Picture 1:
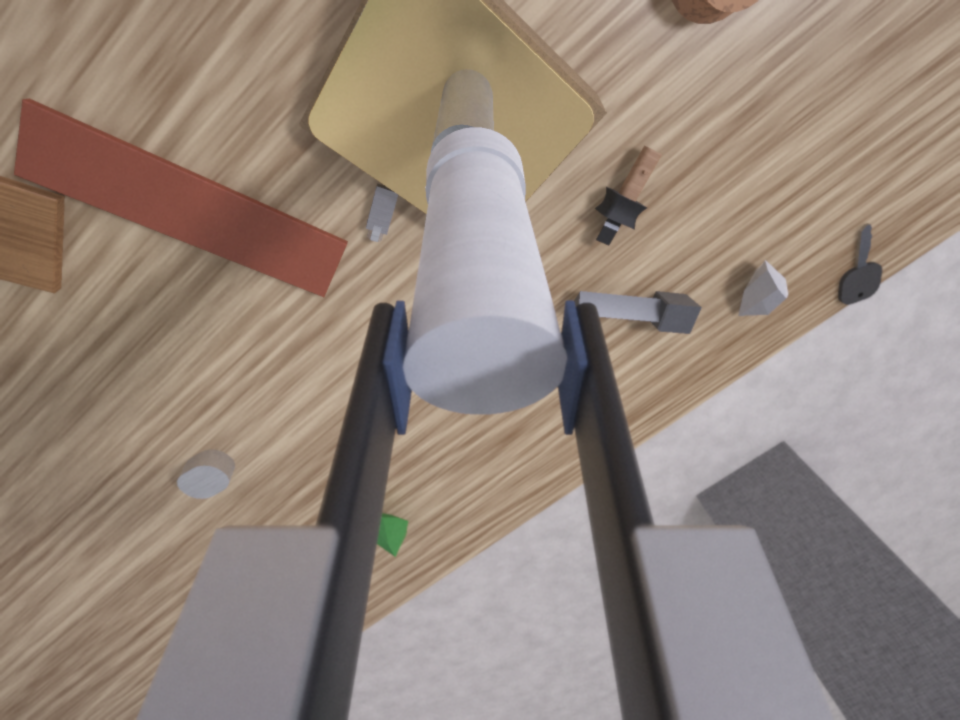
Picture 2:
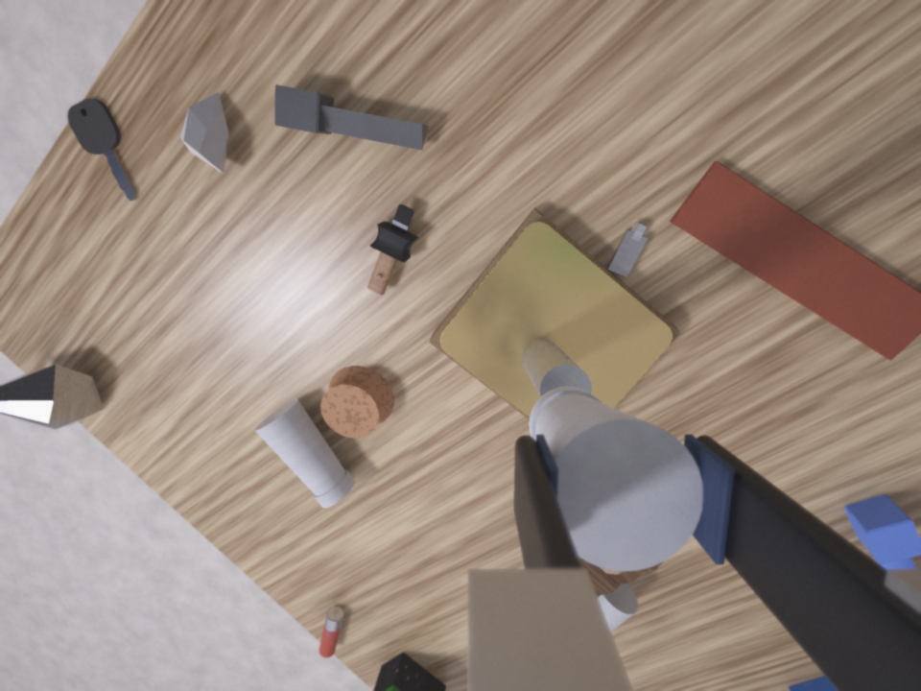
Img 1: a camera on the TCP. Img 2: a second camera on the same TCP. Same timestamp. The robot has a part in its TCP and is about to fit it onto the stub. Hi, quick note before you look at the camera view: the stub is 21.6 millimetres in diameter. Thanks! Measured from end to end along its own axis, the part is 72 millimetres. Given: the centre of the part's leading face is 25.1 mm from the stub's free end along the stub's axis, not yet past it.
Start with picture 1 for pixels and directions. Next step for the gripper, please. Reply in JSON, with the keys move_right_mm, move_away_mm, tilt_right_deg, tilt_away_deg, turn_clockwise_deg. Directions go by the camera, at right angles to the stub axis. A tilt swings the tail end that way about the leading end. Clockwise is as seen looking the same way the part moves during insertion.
{"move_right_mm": -4.0, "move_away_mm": 6.1, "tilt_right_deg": -3, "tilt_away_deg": -7, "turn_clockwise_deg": 0}
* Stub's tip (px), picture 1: (462, 158)
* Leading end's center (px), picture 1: (474, 173)
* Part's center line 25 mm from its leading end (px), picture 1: (477, 227)
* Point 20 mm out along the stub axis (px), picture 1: (460, 184)
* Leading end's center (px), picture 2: (567, 424)
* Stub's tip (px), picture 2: (565, 389)
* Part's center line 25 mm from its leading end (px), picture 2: (581, 441)
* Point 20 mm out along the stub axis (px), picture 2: (576, 404)
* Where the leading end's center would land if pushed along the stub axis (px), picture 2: (554, 403)
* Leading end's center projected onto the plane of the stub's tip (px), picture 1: (475, 140)
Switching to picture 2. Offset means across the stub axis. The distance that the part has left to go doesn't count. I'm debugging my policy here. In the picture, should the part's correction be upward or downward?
Upward
